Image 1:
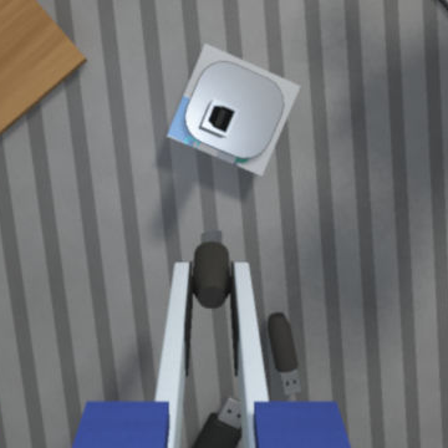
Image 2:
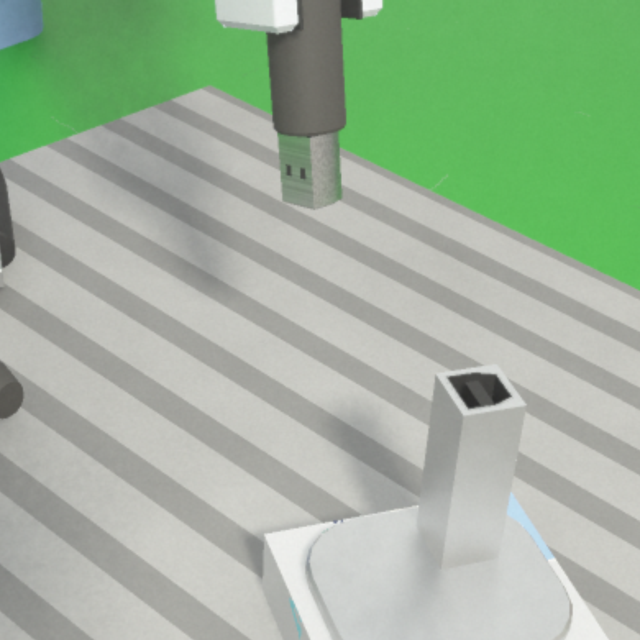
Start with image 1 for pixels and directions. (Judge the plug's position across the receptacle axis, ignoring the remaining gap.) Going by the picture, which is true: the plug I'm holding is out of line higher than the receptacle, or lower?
lower

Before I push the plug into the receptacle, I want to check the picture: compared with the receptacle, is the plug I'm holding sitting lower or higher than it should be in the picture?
lower

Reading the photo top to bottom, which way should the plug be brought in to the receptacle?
Toward the top

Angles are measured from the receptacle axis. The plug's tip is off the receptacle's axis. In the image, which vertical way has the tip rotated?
Up

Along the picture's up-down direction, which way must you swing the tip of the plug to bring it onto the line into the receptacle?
Downward

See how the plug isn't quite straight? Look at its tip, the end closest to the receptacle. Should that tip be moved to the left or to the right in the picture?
Left

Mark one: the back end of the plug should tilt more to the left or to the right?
right

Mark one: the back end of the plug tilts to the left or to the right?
left

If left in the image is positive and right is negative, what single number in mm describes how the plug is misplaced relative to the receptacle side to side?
+4.2 mm

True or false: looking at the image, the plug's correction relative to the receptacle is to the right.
True

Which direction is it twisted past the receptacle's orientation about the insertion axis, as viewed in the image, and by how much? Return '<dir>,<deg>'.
counterclockwise,23

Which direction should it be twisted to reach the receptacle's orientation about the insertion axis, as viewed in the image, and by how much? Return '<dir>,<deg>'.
clockwise,23
